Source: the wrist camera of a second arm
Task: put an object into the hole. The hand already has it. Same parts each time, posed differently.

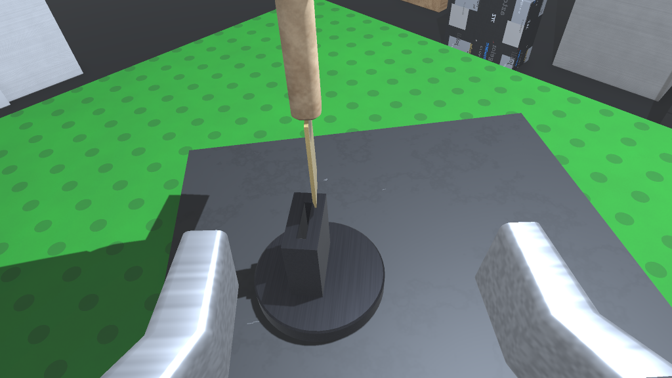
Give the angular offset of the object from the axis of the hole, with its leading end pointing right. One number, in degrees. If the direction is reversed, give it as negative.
0
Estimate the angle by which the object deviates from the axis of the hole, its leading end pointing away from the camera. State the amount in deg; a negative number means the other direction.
0

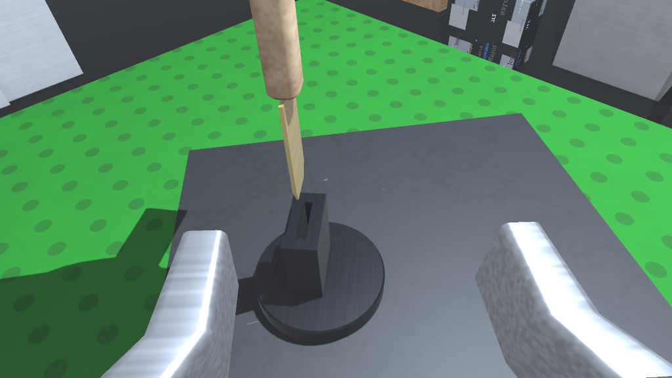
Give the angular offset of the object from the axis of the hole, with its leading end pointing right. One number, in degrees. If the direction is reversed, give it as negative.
0
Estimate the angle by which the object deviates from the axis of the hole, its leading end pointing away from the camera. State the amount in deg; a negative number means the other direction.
0

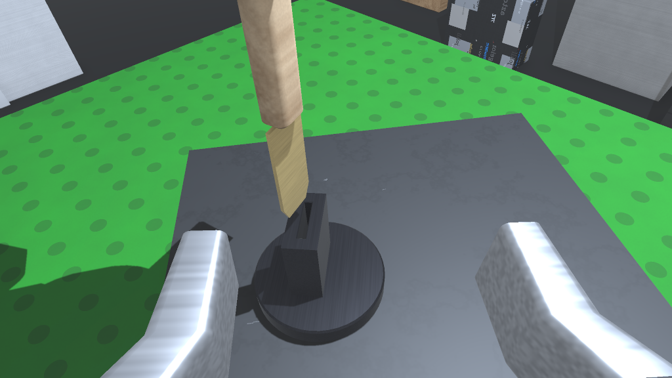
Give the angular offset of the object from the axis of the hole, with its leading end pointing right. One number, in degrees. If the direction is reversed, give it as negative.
0
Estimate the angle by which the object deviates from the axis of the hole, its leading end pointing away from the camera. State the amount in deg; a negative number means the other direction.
1

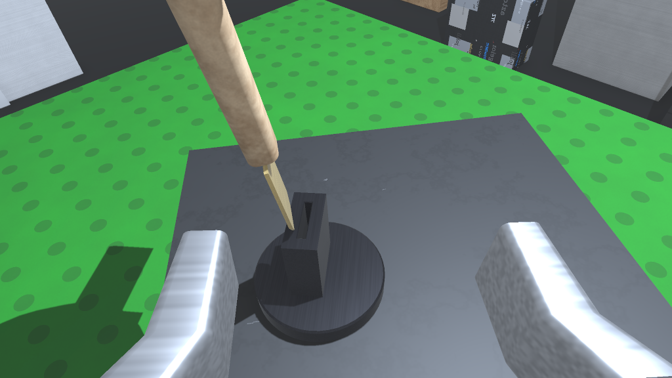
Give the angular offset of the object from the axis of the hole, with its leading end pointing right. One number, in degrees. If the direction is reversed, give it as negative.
7
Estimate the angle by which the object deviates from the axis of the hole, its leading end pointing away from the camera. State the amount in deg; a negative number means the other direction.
10

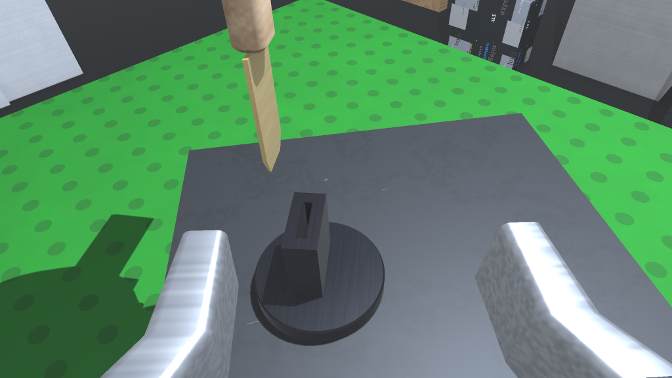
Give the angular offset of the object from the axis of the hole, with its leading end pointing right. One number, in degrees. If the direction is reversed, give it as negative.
-1
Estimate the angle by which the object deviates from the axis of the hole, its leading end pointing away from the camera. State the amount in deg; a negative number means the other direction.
0

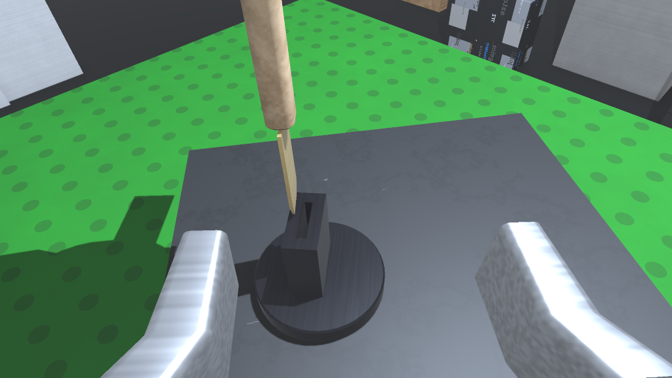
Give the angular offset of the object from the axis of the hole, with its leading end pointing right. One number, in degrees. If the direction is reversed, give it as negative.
0
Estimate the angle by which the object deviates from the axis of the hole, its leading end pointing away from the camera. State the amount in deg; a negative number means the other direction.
0

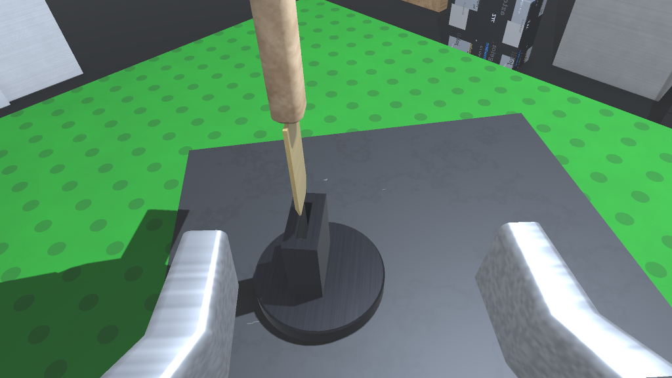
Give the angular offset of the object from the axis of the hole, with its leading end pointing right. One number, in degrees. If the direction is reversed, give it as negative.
0
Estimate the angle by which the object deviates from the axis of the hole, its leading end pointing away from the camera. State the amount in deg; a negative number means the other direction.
0

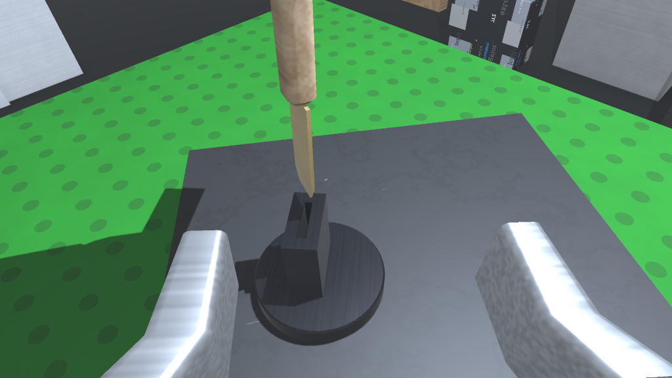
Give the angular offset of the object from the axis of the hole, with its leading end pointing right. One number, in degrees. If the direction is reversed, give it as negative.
-2
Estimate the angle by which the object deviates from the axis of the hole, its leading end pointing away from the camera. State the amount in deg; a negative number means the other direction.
-2
